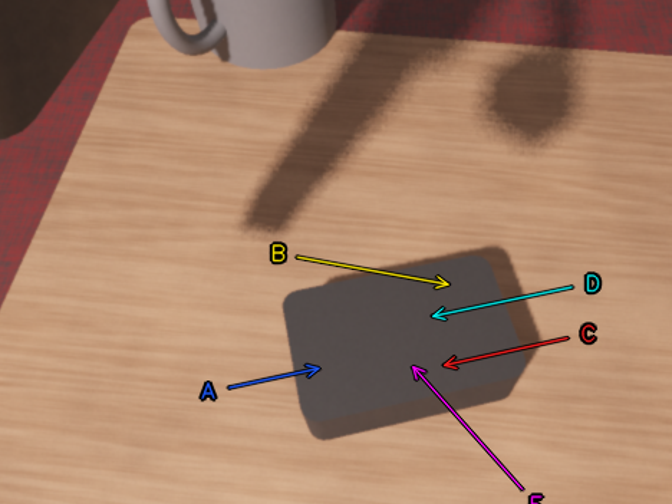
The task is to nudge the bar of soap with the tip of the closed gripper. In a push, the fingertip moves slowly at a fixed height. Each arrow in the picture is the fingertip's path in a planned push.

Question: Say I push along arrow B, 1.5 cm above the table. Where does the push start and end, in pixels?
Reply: From (297, 257) to (447, 284)

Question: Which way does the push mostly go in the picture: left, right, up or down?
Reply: right

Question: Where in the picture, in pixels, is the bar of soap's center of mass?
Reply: (400, 346)

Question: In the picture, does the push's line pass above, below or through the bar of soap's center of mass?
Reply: Above it

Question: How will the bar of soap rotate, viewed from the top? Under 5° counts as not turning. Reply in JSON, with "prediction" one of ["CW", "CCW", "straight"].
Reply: {"prediction": "CW"}
